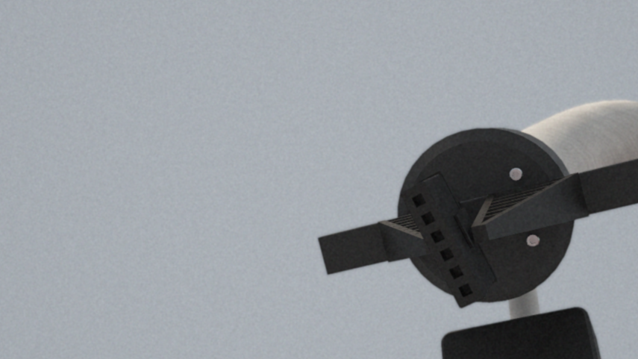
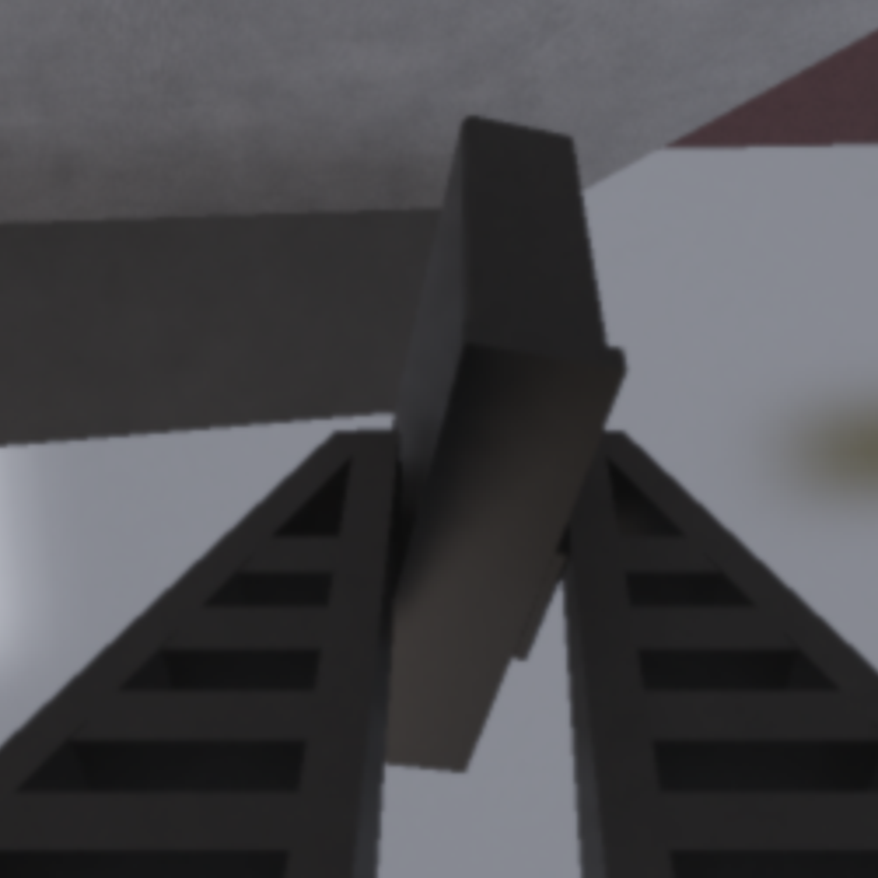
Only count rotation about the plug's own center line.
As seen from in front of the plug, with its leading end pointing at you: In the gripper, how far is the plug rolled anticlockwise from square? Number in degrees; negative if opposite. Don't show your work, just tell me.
13
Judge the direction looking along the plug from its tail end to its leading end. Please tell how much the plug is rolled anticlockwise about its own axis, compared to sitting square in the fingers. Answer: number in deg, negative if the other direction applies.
-13
